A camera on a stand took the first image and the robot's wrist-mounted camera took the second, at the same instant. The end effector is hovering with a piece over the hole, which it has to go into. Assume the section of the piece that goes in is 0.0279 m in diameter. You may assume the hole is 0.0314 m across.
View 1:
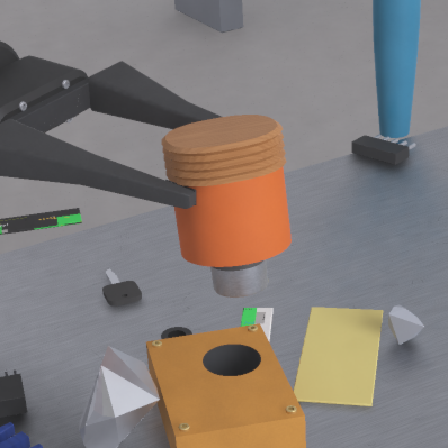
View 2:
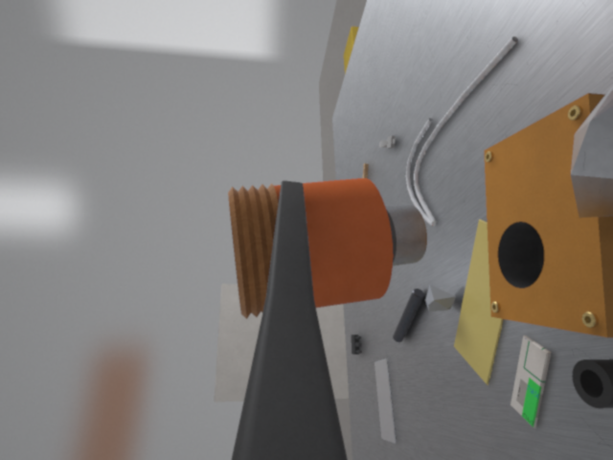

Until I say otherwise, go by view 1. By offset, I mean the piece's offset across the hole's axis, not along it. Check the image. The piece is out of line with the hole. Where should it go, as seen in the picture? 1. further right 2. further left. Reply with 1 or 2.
2
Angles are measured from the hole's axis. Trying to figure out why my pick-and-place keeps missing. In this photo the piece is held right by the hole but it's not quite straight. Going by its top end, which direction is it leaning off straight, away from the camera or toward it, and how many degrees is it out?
Away from the camera, 7°
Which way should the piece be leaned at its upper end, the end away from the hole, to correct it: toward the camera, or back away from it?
Toward the camera
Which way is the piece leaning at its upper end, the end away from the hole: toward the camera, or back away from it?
Back away from it
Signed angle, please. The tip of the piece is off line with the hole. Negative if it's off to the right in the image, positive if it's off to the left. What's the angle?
-4°
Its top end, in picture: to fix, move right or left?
right
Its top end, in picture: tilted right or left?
left
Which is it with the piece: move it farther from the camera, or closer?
Move it farther from the camera, 8.1 mm.
